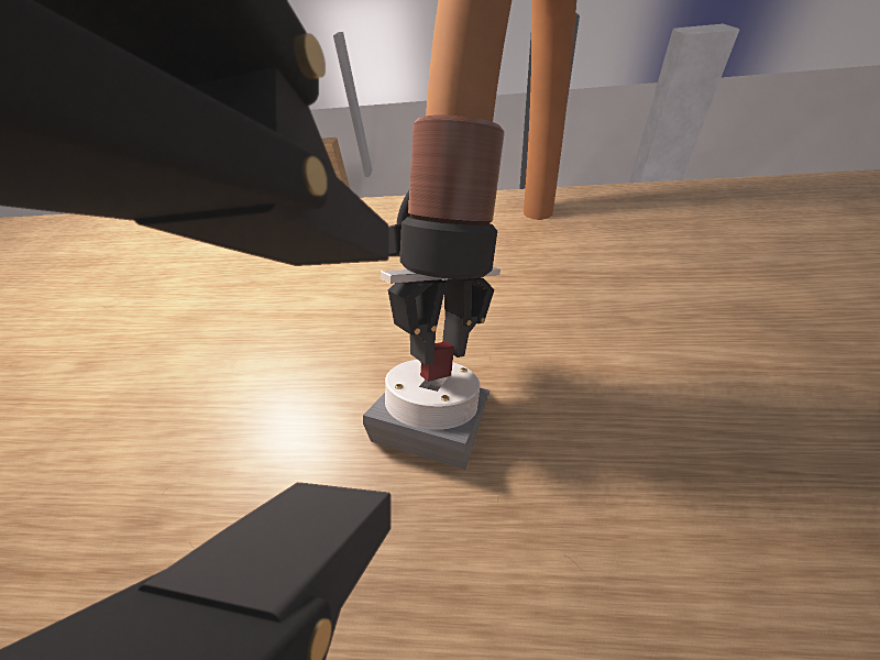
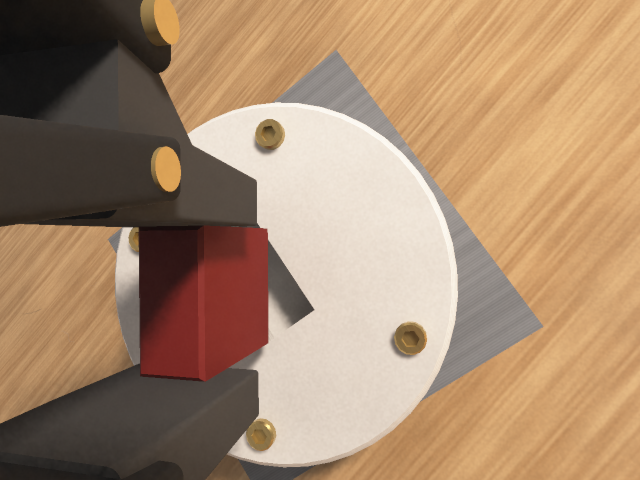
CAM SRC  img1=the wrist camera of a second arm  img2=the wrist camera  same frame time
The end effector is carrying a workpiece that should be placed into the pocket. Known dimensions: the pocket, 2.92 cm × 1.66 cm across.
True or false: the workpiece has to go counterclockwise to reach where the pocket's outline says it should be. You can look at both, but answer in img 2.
True.
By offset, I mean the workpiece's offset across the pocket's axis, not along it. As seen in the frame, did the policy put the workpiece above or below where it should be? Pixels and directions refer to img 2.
Below
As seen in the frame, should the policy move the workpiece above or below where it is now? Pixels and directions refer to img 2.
Above
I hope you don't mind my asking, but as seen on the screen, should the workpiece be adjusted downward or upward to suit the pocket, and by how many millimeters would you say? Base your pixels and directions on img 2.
Upward, 2 mm
